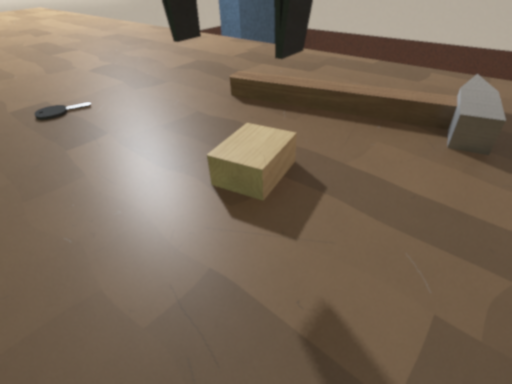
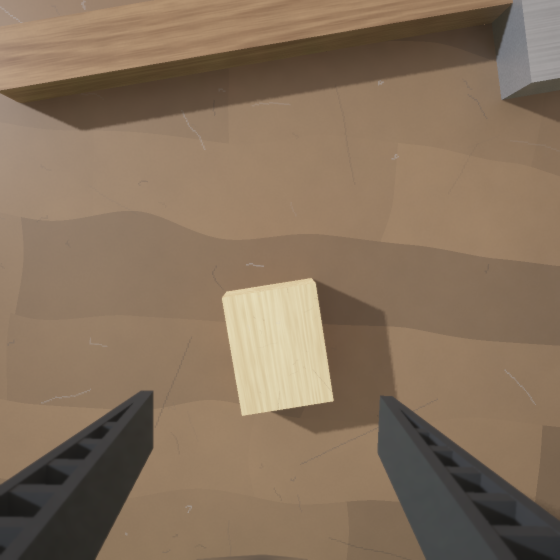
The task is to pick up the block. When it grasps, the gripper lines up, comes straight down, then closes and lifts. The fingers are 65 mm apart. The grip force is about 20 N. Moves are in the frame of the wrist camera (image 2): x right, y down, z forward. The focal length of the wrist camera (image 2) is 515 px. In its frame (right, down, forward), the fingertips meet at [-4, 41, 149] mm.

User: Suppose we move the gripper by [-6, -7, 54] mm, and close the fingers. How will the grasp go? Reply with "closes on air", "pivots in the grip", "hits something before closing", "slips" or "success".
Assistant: closes on air

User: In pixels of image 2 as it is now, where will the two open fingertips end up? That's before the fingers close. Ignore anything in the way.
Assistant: [172, 363] and [338, 367]

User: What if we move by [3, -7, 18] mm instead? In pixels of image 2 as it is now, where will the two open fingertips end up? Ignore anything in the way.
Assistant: [176, 383] and [376, 387]

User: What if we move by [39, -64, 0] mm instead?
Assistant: [290, 196] and [514, 202]
